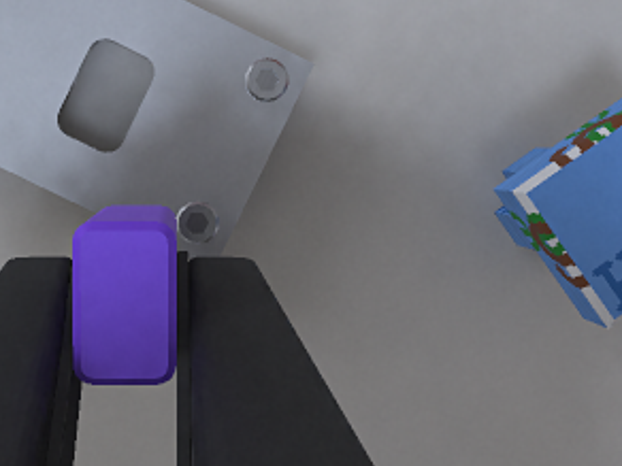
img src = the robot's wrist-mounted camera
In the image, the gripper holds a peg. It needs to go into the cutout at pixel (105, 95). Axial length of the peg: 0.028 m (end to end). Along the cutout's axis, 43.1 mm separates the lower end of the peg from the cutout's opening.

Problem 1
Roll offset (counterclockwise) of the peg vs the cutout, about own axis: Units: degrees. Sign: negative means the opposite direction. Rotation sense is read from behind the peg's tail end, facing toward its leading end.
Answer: 26
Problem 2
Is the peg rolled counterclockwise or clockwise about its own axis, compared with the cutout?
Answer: Counterclockwise
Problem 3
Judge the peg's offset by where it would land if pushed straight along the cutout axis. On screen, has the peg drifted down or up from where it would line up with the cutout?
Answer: Down
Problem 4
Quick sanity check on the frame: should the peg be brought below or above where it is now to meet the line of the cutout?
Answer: Above
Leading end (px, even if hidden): [137, 267]
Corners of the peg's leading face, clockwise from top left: [103, 211], [169, 211], [170, 323], [104, 323]
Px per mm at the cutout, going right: 6.6
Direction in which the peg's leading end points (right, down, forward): [0.00, -0.07, 1.00]
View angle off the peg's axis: 7°
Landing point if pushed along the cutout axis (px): [147, 236]
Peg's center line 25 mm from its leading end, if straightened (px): [126, 299]
